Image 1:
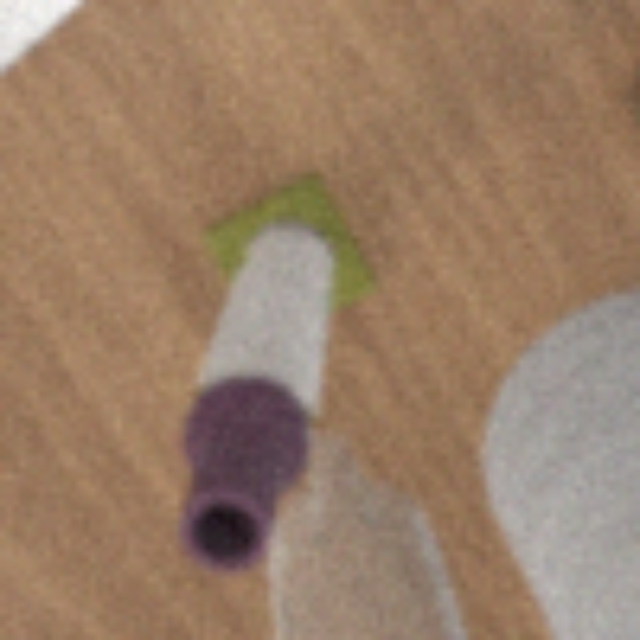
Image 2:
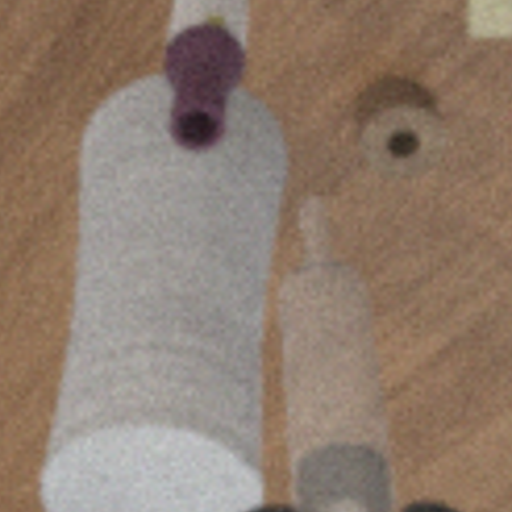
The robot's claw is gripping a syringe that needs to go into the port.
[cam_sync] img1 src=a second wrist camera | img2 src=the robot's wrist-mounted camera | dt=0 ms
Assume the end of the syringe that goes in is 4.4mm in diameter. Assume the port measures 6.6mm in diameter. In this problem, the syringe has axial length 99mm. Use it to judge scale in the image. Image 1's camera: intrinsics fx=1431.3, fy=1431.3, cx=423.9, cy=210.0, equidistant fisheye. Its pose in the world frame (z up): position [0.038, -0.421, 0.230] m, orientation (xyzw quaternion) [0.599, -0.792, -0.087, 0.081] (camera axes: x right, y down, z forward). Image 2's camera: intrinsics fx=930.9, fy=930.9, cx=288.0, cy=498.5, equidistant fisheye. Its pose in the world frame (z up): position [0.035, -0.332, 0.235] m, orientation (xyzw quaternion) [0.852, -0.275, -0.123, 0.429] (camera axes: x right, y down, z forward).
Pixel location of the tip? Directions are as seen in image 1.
(329, 452)
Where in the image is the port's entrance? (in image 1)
(225, 532)
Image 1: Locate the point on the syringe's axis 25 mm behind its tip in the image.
(360, 595)
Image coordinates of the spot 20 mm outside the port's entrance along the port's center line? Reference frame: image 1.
(201, 634)
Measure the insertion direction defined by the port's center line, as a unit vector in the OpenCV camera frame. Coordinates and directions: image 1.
[-0.03, -0.23, 0.97]
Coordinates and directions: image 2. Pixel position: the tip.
(313, 204)
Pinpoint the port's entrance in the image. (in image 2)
(197, 127)
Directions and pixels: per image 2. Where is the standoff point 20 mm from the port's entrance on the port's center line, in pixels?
(190, 196)
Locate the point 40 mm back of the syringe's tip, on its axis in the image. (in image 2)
(336, 418)
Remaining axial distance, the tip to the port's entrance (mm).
14.7 mm
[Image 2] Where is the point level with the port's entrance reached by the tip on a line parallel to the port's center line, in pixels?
(308, 153)
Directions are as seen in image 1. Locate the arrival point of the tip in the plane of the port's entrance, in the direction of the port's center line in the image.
(335, 391)
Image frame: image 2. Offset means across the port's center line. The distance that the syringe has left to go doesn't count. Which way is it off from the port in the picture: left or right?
Right
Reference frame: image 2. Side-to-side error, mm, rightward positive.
18.0 mm
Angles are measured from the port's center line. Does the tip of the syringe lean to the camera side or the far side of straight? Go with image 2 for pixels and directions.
It leans to the camera side, by 7°.
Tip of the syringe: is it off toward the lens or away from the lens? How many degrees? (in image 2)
Toward the lens, 7°
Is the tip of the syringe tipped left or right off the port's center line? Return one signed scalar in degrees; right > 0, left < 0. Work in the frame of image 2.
-2
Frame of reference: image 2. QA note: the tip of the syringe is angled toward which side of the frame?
Left
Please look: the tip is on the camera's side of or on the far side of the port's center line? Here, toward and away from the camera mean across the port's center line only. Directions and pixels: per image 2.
far side
